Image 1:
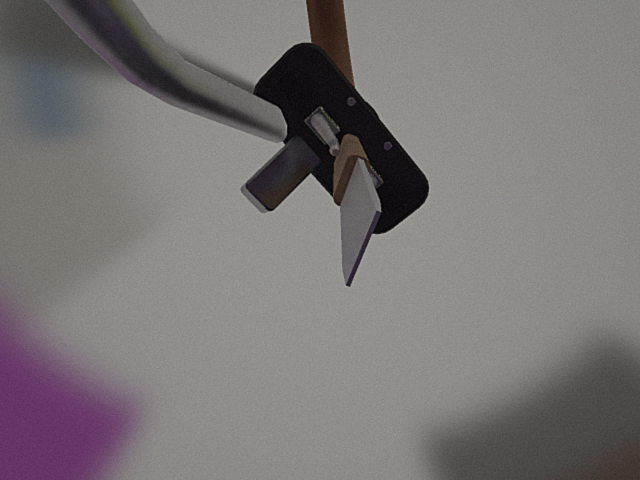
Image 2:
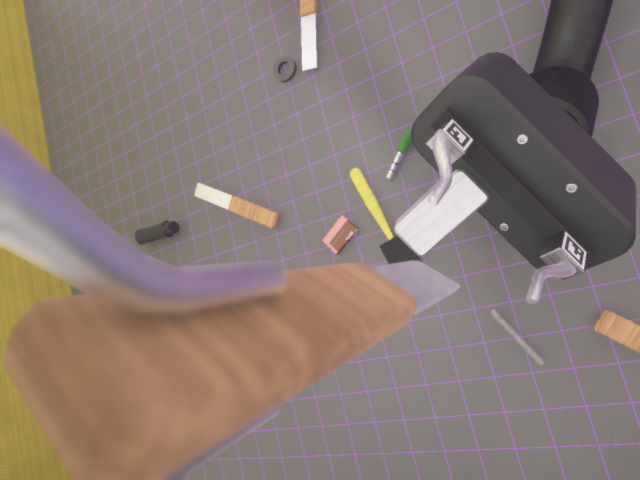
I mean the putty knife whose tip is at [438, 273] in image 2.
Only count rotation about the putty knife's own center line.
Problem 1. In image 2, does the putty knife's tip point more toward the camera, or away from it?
away

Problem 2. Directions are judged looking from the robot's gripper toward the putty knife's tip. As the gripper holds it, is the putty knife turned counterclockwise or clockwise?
clockwise
